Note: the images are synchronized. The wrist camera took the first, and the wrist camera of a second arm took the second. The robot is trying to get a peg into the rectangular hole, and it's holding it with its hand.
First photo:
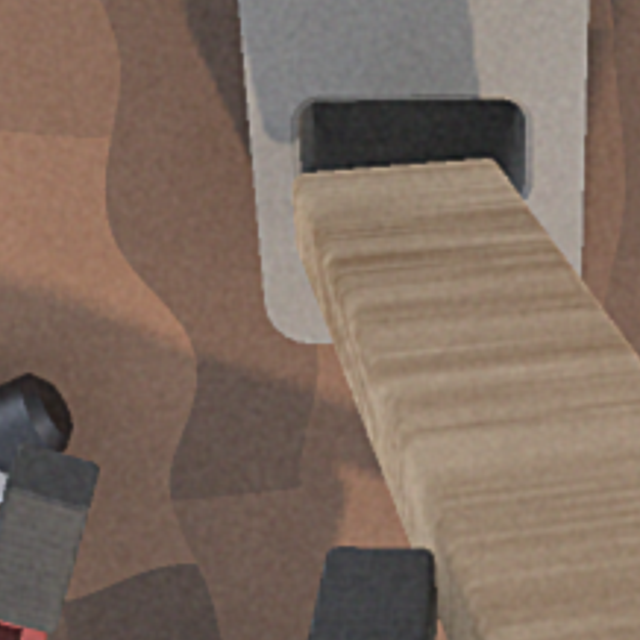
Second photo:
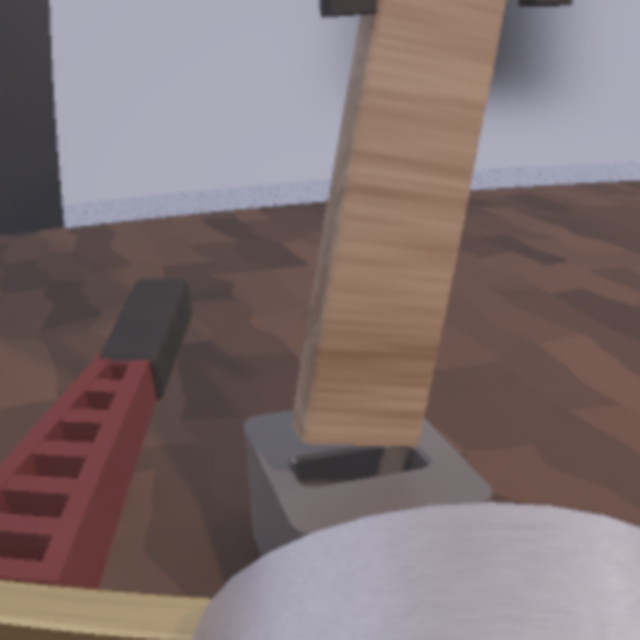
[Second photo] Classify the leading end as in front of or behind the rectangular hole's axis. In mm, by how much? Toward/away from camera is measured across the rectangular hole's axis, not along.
4.5 mm in front
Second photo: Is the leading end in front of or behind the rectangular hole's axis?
in front
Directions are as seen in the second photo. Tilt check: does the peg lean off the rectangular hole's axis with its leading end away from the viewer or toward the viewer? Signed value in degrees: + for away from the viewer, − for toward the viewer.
-3
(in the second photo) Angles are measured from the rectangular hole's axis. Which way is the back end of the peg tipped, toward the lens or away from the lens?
Away from the lens
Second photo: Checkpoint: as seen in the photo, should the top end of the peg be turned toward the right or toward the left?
left
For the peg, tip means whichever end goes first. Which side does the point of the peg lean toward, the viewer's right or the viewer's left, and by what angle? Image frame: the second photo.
The viewer's left, 11°
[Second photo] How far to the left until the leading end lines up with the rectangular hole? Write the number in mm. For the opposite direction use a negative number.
-0.8
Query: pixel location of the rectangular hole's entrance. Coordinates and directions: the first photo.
(413, 155)
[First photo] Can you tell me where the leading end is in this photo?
(397, 208)
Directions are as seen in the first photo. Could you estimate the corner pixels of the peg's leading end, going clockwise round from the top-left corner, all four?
(290, 174), (498, 158), (499, 239), (296, 257)
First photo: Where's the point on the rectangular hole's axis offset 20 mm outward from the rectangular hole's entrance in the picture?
(412, 206)
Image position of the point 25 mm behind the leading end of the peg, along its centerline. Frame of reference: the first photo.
(436, 278)
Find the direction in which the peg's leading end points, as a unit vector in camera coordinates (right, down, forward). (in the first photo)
[-0.24, -0.55, 0.80]
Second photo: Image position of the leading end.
(355, 434)
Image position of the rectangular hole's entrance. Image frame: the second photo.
(359, 462)
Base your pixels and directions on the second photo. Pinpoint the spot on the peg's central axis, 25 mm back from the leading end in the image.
(374, 328)
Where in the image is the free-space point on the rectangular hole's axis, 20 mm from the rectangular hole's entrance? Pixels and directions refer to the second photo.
(357, 382)
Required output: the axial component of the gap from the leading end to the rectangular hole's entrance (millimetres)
9.3
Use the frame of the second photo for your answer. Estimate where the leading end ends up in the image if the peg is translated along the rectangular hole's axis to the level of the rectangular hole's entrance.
(356, 471)
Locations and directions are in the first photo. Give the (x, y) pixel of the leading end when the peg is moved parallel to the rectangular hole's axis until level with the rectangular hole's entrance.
(398, 184)
